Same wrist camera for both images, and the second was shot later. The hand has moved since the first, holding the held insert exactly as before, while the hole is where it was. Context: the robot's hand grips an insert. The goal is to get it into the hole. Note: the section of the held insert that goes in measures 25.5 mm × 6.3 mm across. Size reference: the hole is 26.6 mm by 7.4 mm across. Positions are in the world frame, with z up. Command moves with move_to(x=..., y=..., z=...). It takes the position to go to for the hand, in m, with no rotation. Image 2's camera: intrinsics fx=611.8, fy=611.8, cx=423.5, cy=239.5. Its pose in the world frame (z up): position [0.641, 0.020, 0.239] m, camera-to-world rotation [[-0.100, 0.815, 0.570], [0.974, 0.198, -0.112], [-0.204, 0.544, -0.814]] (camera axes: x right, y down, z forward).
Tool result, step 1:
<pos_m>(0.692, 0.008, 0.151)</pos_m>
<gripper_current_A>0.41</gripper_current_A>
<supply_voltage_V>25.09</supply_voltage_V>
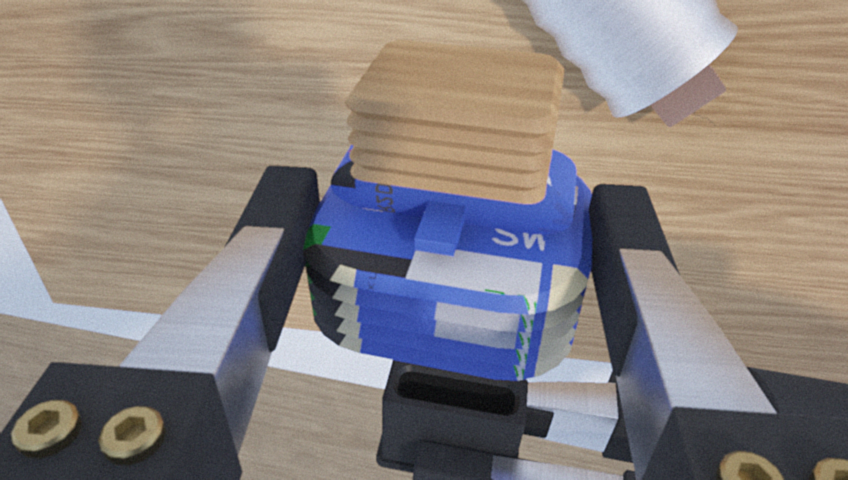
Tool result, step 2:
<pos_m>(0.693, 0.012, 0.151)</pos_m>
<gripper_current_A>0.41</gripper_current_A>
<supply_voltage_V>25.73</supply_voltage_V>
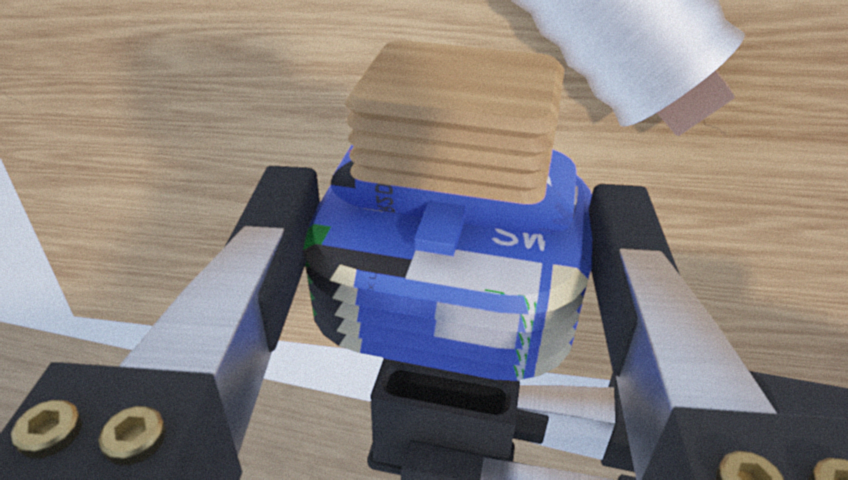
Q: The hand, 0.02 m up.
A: move_to(x=0.693, y=0.012, z=0.171)
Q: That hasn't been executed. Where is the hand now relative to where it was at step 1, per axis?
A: (0.001, 0.004, 0.000)
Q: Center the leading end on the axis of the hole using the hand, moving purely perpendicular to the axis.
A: move_to(x=0.693, y=0.012, z=0.148)
